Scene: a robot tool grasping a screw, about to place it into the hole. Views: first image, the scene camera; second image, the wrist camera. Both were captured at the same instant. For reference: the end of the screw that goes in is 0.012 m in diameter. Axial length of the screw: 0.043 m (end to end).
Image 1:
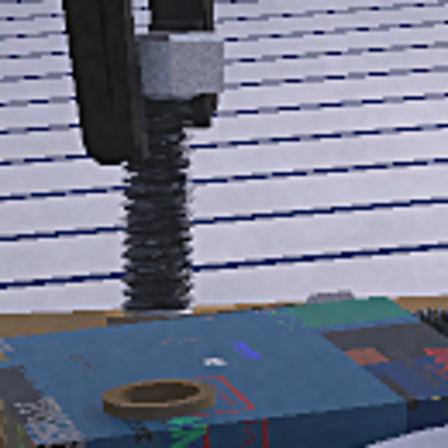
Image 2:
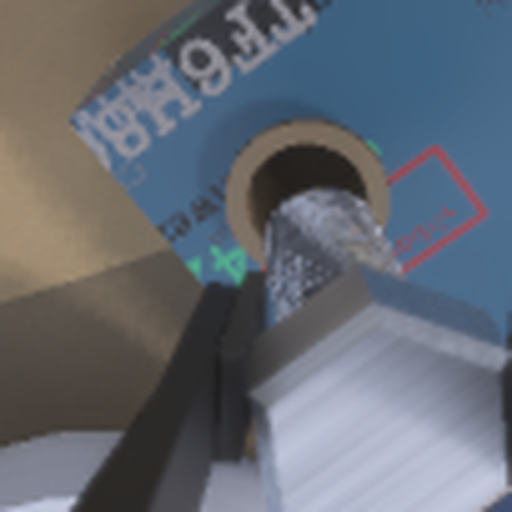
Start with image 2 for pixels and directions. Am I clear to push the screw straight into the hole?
Not yet. Tilt the screw's back end 7° to the left, pivoting on its tip. Move the screw 2 mm to the left. Then slide it straight in.
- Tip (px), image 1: (158, 313)
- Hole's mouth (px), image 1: (158, 392)
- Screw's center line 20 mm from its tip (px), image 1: (157, 184)
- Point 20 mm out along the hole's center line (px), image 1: (149, 267)
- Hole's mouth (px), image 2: (307, 202)
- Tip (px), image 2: (321, 242)
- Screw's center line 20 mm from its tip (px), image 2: (348, 321)
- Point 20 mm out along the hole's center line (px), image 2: (302, 268)
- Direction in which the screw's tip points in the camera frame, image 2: [-0.06, -0.34, 0.94]
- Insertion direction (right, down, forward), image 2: [0.07, -0.33, 0.94]
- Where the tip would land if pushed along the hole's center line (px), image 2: (323, 203)
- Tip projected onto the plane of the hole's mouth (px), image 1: (163, 390)

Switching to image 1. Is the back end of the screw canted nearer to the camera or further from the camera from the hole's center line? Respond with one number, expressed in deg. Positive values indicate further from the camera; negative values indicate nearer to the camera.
7

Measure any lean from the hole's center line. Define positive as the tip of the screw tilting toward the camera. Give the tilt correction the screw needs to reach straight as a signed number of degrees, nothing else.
-7
